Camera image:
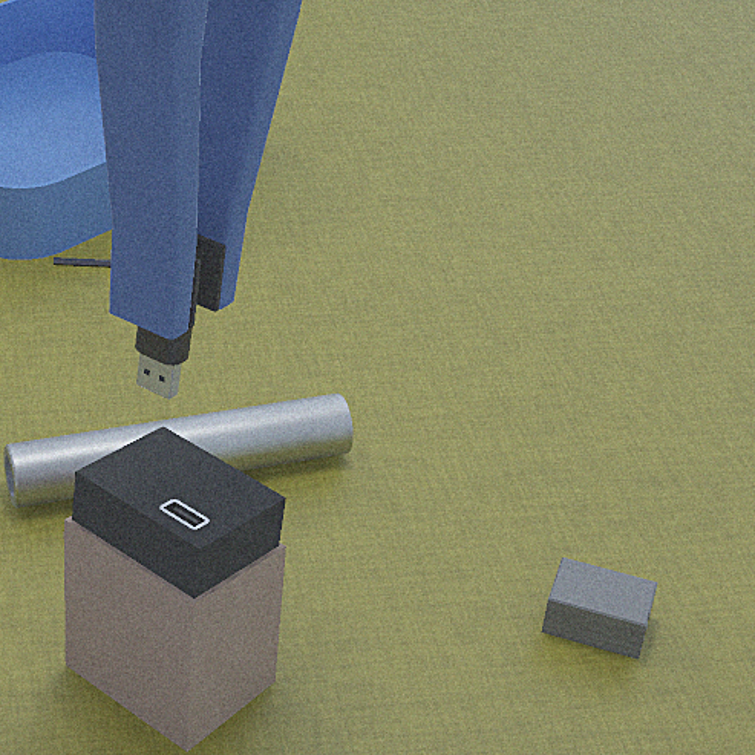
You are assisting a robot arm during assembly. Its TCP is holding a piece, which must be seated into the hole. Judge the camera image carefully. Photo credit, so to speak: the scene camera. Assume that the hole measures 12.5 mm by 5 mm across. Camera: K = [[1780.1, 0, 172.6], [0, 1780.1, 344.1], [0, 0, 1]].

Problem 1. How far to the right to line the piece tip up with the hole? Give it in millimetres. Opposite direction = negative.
11.8
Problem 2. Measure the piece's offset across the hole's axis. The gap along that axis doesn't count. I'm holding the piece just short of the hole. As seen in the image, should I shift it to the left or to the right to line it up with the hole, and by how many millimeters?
To the right, 11.8 mm
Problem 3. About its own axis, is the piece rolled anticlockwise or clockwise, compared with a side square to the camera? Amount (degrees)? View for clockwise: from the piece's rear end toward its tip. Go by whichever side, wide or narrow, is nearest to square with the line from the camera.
Clockwise, 32 degrees
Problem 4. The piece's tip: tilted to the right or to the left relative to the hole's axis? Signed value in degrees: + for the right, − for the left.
-1
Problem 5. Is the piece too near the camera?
No
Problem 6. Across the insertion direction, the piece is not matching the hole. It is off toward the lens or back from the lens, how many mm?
Back from the lens, 9.0 mm.
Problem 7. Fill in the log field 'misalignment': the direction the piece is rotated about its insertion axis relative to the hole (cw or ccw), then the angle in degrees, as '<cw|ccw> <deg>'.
ccw 7
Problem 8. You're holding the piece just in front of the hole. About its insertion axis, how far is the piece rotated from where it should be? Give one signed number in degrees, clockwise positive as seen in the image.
-7°
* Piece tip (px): (156, 389)
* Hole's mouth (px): (184, 514)
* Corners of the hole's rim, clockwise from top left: (163, 507), (174, 501), (205, 520), (194, 527)
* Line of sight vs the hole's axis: 54 degrees
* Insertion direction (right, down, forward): [-0.09, 0.86, 0.51]
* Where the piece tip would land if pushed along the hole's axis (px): (146, 492)
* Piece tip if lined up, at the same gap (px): (196, 410)
